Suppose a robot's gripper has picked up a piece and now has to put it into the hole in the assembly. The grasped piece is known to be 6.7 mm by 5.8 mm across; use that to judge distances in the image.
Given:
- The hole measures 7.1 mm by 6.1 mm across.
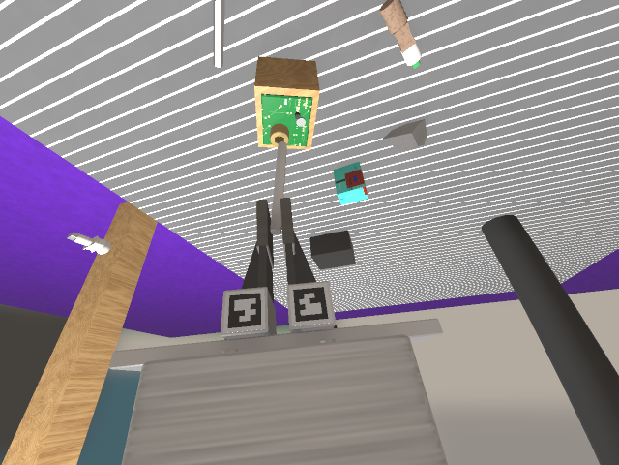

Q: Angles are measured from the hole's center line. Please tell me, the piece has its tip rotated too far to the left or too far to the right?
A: Too far to the right.
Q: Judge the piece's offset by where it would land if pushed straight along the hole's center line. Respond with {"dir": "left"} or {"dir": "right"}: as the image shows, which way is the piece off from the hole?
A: {"dir": "right"}
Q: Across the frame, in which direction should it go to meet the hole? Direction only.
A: left
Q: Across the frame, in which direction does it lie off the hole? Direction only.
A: right
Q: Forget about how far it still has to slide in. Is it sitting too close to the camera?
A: Yes
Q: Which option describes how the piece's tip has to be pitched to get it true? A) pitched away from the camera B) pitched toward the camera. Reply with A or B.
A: A
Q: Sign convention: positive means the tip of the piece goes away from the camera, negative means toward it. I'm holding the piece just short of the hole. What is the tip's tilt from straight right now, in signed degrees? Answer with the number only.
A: -1.6
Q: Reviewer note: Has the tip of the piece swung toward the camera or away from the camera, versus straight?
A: The tip has swung 1.6° toward the camera.
